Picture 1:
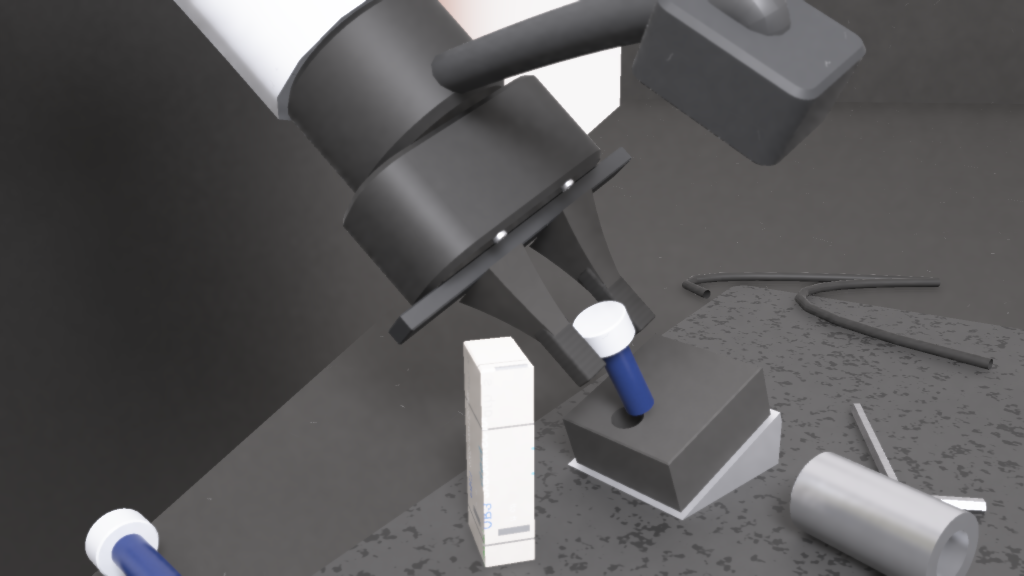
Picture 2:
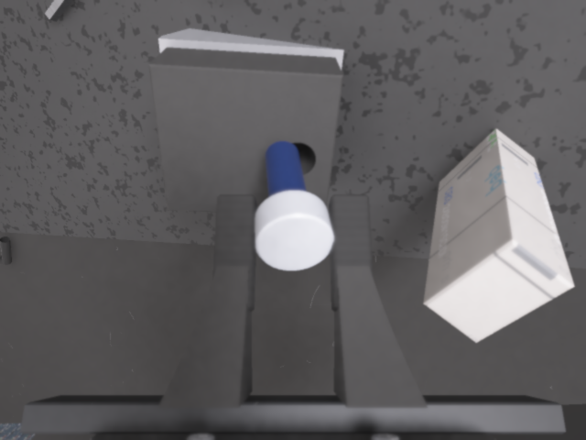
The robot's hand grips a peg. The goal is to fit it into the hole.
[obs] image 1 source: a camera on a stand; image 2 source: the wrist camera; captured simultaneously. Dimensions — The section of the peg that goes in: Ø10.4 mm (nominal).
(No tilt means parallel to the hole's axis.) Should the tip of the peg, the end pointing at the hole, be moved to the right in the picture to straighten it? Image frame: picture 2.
Yes
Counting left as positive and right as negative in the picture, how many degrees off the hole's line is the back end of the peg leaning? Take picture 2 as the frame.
-5°
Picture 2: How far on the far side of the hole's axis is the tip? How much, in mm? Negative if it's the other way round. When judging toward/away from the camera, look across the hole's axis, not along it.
-3
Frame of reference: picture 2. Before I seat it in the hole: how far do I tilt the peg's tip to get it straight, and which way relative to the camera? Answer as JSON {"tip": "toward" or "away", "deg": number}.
{"tip": "away", "deg": 7}
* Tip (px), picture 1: [639, 404]
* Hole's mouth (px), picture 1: [627, 417]
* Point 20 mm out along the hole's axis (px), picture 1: [614, 372]
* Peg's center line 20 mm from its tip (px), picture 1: [619, 361]
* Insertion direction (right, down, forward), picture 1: [0.27, 0.82, 0.51]
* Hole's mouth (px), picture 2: [297, 159]
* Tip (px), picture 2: [281, 155]
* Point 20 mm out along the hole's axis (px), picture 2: [299, 191]
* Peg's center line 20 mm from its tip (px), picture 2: [287, 195]
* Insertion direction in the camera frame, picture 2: [-0.02, -0.56, 0.83]
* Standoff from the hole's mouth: 3 mm
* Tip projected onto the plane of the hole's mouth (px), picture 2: [282, 152]
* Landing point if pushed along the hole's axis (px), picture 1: [641, 410]
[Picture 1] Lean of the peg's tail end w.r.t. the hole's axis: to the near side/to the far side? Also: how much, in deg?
2° to the far side
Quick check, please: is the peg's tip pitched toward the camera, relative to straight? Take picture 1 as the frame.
Yes
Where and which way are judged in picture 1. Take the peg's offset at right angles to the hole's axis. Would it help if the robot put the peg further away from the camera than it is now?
No
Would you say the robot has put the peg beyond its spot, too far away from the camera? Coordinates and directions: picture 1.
Yes
